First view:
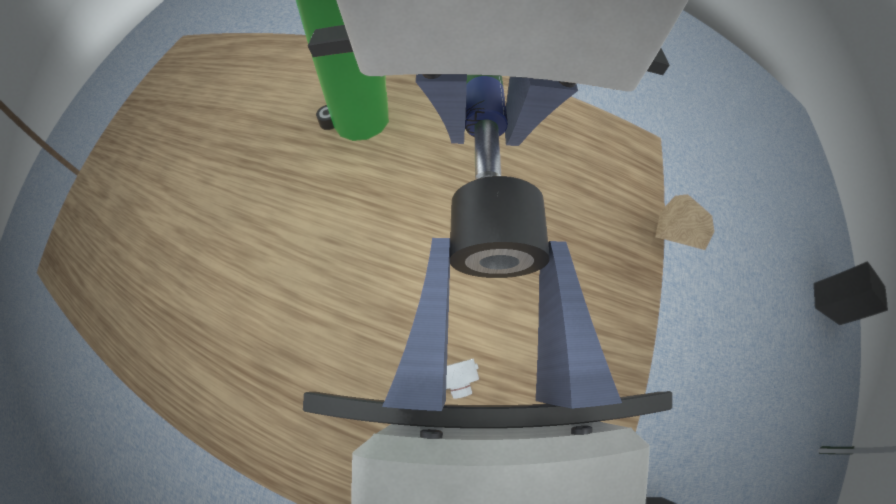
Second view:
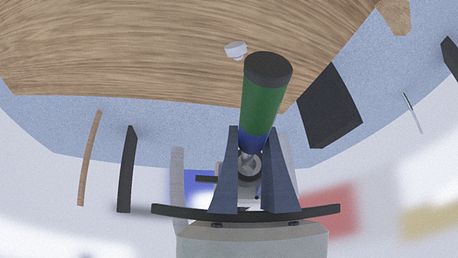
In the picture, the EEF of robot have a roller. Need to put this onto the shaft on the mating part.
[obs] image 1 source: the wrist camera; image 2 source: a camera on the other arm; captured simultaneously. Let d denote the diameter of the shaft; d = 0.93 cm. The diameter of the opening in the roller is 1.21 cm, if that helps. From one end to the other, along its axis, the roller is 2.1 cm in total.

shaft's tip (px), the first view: (488, 181)
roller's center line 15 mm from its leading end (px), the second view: (246, 169)
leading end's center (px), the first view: (497, 201)
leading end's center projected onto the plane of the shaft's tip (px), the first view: (496, 180)
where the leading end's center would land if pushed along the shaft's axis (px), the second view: (250, 160)
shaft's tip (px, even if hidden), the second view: (246, 159)
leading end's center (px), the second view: (248, 163)
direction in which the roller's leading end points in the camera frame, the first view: [0.04, -0.92, 0.38]
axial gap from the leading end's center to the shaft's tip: 0.0083 m
